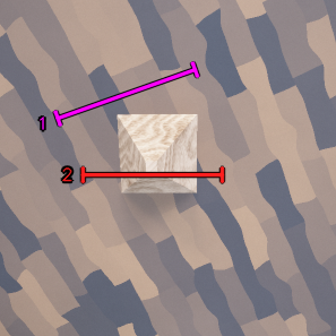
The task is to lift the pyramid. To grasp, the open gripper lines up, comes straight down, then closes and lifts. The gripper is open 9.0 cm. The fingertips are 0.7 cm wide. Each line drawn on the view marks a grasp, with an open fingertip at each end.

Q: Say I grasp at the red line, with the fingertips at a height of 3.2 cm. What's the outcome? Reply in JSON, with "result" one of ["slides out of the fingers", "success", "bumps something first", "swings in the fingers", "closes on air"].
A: {"result": "success"}
